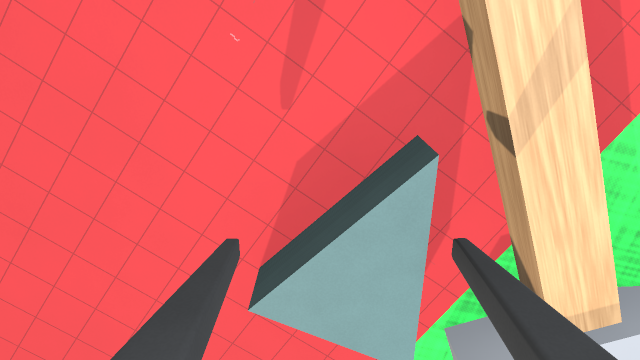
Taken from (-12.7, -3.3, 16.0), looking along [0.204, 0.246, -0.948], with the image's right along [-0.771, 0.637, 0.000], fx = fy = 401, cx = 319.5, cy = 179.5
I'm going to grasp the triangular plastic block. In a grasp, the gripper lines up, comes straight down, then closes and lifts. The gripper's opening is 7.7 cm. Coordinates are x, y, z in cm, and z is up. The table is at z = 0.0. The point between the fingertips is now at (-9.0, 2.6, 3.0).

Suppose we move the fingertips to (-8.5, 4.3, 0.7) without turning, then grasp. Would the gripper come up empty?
No

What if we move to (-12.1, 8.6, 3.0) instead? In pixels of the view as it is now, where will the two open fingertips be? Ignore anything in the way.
(405, 309) and (607, 309)

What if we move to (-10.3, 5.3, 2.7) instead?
(314, 272) and (518, 272)
